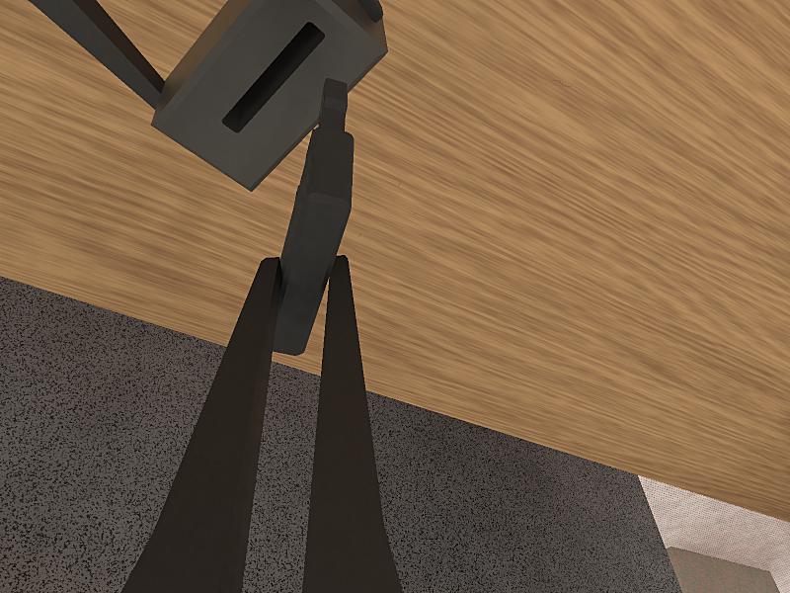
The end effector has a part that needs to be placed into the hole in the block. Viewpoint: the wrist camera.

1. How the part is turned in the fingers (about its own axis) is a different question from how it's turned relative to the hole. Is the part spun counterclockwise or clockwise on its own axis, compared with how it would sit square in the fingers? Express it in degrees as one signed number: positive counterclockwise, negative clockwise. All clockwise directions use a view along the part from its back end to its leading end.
-19

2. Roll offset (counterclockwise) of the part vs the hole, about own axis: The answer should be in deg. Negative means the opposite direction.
27

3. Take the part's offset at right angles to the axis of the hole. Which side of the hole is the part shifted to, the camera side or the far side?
The far side, 1.6 mm.

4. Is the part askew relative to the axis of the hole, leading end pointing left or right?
Right

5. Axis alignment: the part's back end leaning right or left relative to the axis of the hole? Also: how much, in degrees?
4 degrees left
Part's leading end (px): [320, 143]
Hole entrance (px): [271, 80]
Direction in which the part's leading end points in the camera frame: [-0.01, -0.69, 0.72]
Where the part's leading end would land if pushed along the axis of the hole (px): [319, 90]
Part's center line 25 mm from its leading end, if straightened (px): [320, 206]
